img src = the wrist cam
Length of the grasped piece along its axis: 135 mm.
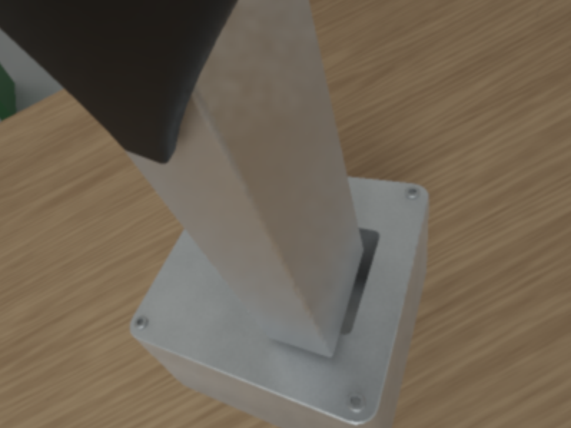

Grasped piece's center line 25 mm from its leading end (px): (300, 255)
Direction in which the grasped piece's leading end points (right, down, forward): [0.37, 0.57, 0.73]
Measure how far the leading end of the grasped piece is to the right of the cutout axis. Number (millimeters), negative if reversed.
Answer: -6.1
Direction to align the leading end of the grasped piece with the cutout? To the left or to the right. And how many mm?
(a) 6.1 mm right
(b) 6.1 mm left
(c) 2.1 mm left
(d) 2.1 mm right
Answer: a
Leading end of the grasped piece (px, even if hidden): (316, 292)
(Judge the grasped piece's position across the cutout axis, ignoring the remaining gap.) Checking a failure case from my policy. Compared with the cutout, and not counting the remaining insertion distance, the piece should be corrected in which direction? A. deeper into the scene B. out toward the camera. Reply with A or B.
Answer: A
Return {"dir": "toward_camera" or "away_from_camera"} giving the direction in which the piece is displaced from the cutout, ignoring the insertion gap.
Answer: {"dir": "toward_camera"}
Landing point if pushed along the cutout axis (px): (318, 297)
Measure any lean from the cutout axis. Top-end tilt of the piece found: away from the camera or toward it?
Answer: The top end is tilted 5° toward the camera.
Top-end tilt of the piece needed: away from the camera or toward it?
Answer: The top end needs tilting 5° away from the camera.
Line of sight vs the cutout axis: 32°
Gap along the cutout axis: 3.0 mm
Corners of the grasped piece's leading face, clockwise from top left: (305, 241), (359, 251), (329, 354), (271, 335)
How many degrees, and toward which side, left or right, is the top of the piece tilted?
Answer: 3 degrees, left
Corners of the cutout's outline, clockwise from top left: (315, 220), (381, 231), (350, 336), (277, 315)
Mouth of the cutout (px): (330, 272)
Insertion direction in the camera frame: [0.33, 0.64, 0.69]
